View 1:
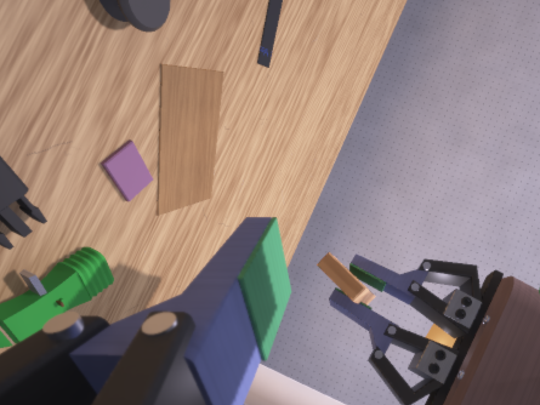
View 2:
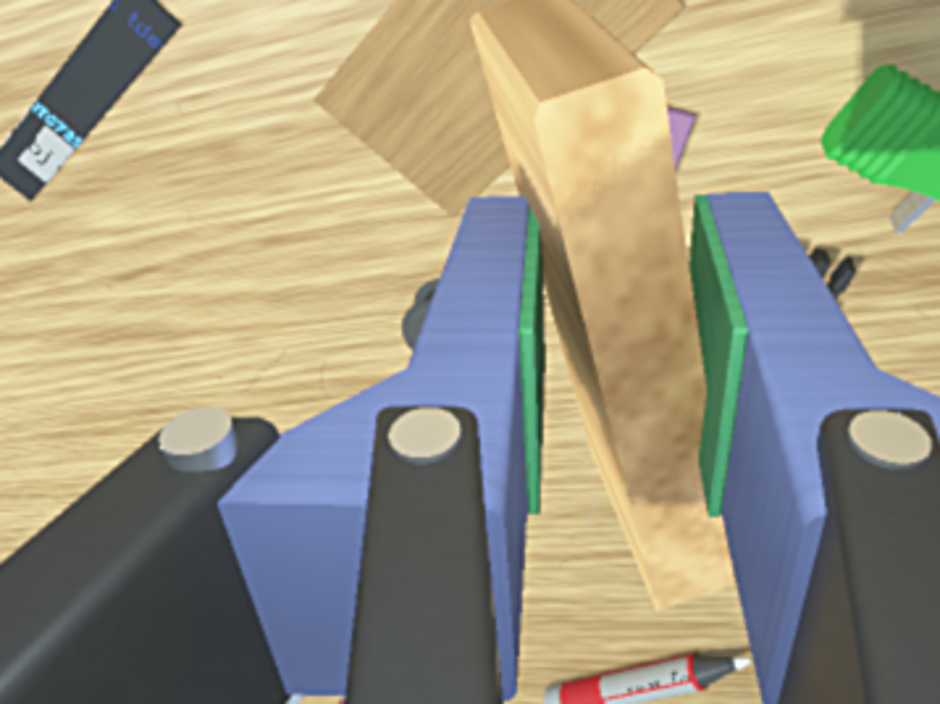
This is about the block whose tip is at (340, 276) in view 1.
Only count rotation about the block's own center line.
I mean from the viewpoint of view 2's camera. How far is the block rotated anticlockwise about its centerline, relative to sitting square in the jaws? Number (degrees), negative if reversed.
16
